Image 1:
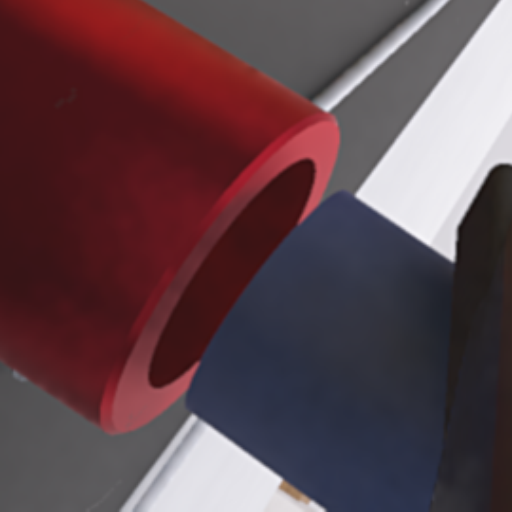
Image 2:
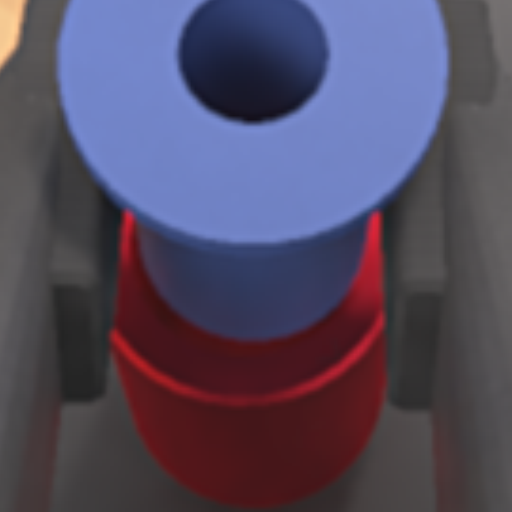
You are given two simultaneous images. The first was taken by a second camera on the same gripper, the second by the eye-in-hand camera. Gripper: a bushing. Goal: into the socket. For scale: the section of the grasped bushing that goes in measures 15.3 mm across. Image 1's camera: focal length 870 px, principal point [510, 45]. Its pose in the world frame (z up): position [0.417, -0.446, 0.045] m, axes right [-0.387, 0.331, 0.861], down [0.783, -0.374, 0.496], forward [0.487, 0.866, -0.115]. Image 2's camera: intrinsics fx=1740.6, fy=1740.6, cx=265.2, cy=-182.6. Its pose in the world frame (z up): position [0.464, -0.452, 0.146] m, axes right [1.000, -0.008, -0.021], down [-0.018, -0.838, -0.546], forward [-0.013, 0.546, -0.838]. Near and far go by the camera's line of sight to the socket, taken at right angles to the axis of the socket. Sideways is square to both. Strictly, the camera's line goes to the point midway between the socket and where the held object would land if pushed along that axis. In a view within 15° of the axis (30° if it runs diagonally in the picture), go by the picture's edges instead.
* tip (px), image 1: [273, 296]
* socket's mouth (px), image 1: [239, 269]
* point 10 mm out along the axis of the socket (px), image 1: [378, 358]
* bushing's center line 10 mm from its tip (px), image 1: [409, 390]
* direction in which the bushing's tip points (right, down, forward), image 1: [-0.84, -0.53, 0.13]
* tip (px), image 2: [253, 224]
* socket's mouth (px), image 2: [244, 240]
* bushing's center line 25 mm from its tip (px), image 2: [253, 75]
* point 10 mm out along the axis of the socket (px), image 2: [239, 186]
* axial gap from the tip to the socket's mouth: 2.5 mm
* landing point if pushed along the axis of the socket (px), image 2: [254, 237]
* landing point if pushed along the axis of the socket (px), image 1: [239, 274]
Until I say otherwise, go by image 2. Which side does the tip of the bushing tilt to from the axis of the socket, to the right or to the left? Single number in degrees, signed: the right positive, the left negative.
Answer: -1.4
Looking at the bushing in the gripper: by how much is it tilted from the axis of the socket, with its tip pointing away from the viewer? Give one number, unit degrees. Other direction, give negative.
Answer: 1.7
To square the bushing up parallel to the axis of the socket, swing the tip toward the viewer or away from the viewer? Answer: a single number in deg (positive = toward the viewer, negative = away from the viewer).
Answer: 1.7
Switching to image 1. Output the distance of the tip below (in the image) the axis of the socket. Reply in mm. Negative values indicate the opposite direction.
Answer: 0.3
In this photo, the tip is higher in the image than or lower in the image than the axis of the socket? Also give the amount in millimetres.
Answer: lower, 0.3 mm
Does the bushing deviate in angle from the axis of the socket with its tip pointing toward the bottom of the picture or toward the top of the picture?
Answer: up
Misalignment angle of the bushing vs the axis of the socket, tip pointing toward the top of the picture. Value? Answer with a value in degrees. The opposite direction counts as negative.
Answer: 2.1
